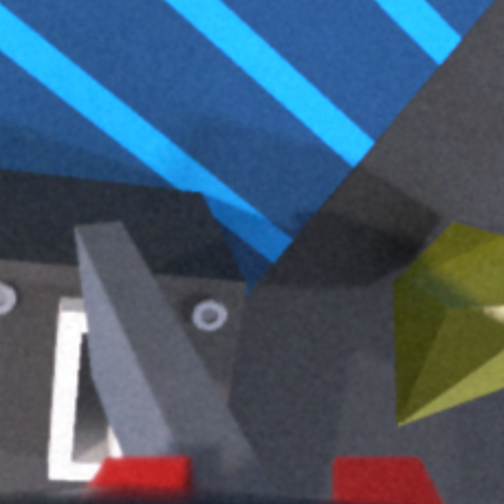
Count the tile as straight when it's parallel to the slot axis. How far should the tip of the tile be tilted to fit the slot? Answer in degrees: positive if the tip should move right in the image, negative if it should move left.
+5.7°
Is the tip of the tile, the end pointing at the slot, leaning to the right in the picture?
No
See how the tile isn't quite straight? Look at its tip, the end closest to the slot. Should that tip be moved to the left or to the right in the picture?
Right
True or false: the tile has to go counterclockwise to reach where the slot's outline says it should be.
False.
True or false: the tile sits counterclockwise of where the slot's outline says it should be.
True.
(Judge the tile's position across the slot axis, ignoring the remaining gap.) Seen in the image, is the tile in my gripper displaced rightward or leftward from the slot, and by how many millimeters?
Rightward, 4 mm
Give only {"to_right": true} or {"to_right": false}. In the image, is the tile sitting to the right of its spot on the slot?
{"to_right": true}
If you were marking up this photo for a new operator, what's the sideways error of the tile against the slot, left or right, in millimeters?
Right, 4 mm
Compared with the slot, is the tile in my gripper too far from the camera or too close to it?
It's too close to the camera.
